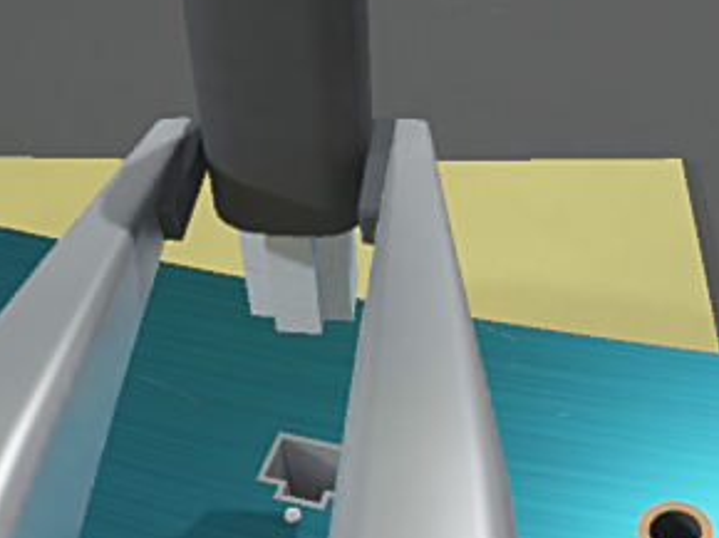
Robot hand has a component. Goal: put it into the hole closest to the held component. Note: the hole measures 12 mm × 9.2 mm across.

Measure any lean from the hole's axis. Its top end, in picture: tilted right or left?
right
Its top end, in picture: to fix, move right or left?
left
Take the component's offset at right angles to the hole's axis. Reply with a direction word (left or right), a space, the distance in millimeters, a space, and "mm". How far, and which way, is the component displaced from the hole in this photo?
right 2.9 mm
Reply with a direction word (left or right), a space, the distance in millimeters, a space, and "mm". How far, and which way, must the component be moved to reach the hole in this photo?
left 2.9 mm
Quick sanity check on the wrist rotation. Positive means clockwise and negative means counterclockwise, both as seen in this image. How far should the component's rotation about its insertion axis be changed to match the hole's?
12.6°
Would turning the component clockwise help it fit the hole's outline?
Yes.
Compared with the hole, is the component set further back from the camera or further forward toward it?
Further back
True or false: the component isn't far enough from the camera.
False
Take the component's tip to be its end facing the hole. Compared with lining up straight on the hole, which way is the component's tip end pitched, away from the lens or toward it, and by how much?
Away from the lens, 2.9°
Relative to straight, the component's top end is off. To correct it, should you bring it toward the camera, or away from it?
away
